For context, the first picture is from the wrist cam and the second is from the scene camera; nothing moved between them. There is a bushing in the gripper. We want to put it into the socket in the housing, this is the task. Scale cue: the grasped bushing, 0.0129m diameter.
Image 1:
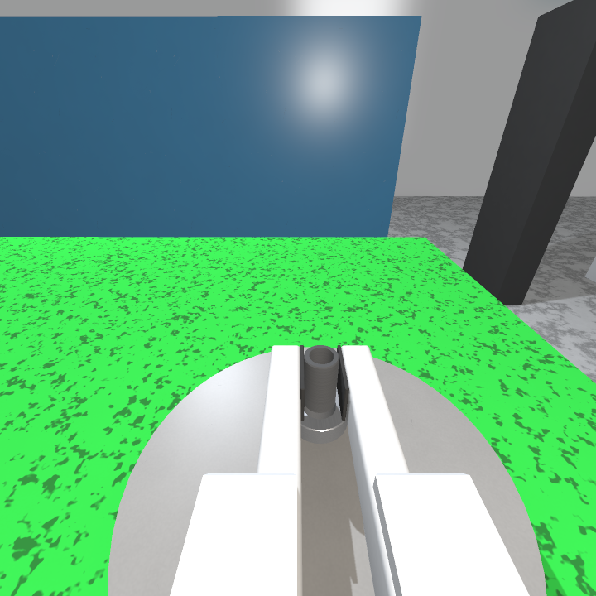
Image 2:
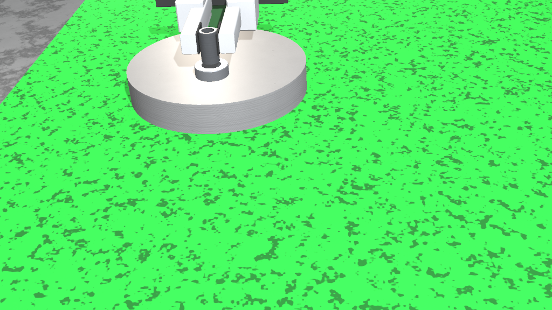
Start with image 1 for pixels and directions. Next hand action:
It's lined up and straight, so guide it straight in.
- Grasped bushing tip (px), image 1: (319, 399)
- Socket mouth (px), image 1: (319, 404)
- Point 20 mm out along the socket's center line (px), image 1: (320, 367)
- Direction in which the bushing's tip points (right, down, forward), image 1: [0.00, 0.87, 0.50]
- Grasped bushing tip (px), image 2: (210, 60)
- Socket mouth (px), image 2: (211, 64)
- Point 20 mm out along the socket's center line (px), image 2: (208, 38)
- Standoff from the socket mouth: 3 mm
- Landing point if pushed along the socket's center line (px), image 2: (211, 64)
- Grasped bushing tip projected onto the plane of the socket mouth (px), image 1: (319, 404)
